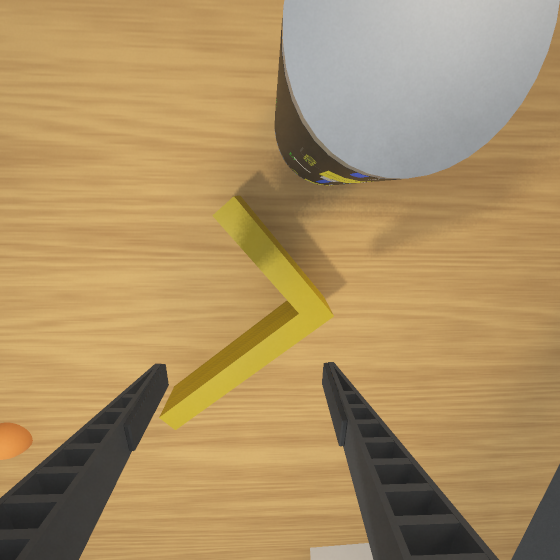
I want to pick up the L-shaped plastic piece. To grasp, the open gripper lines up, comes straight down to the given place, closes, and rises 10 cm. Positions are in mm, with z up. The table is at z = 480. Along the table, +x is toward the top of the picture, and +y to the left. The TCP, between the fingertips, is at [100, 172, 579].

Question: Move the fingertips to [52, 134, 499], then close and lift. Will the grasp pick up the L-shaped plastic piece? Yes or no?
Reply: No

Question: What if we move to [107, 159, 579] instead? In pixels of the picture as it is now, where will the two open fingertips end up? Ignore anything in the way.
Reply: [196, 360] and [352, 358]

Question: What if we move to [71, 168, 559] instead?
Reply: [196, 393] and [320, 392]

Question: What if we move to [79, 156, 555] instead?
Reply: [217, 377] and [339, 375]

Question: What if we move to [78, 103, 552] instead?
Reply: [311, 372] and [428, 371]

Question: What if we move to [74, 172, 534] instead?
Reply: [199, 362] and [306, 361]

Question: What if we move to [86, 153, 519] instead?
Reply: [231, 333] and [331, 332]

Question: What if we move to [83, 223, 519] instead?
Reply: [126, 339] and [229, 338]

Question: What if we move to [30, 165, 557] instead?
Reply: [208, 445] and [320, 442]
